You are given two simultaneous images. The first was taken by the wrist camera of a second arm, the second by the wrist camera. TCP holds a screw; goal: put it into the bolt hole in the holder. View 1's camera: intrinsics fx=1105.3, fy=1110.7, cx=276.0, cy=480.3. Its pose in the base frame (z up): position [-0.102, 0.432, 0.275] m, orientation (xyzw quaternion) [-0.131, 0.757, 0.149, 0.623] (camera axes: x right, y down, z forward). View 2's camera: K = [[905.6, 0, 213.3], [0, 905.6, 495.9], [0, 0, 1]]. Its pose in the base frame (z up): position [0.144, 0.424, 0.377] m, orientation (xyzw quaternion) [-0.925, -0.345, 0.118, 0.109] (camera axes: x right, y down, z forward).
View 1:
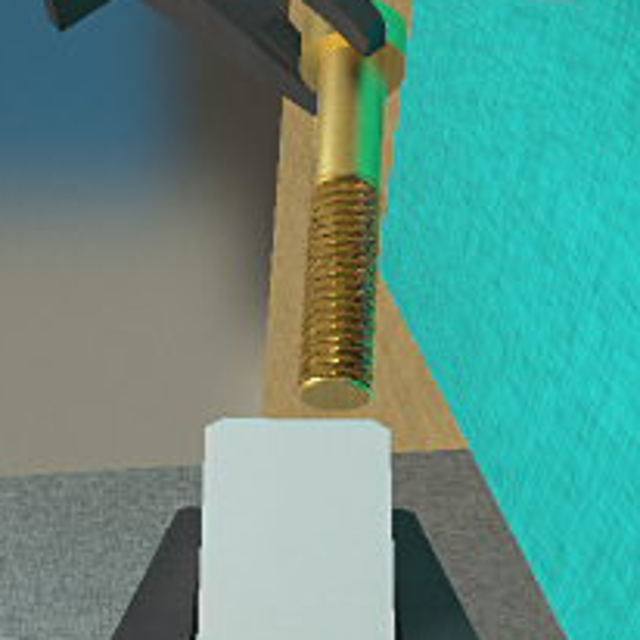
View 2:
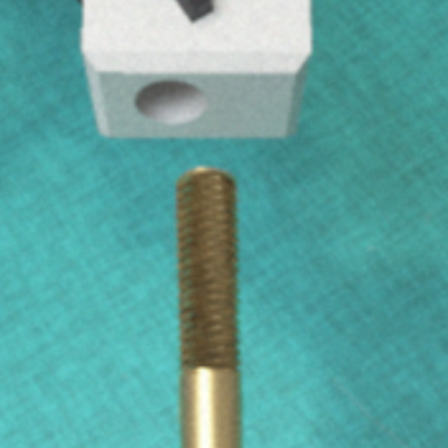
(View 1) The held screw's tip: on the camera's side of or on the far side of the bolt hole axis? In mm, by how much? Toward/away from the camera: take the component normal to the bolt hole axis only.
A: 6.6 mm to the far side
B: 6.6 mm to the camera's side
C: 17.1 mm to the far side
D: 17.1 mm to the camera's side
A
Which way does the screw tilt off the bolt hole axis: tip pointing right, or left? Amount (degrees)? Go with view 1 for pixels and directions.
3 degrees left
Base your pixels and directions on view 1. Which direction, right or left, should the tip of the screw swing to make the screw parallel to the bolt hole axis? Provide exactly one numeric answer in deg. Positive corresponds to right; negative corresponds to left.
3
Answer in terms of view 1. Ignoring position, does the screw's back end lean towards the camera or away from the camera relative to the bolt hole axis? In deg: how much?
1 degree away
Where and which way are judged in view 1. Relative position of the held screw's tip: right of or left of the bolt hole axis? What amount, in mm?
7.0 mm right
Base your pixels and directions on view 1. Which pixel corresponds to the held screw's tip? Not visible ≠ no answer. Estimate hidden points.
(334, 397)
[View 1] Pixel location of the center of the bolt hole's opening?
(287, 450)
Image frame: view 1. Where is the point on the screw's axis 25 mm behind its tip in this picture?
(342, 257)
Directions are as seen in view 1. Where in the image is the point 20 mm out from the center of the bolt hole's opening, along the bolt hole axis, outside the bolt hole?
(288, 327)
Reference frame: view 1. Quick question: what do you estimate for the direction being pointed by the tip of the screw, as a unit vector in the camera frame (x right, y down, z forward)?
[-0.07, 0.94, -0.34]
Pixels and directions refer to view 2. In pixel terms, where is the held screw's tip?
(206, 181)
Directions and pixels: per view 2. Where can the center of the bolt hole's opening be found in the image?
(170, 102)
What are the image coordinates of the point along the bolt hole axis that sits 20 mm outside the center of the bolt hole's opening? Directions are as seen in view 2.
(170, 206)
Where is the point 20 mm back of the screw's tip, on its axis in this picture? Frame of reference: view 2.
(208, 285)
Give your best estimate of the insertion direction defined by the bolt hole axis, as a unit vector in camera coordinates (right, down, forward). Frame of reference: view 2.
[-0.01, -0.99, 0.16]
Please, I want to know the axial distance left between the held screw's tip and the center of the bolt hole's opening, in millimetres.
11.4
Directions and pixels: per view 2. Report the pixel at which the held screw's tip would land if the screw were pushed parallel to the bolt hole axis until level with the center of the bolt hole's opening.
(206, 125)
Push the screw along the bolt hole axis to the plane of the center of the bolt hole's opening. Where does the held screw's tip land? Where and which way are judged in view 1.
(334, 465)
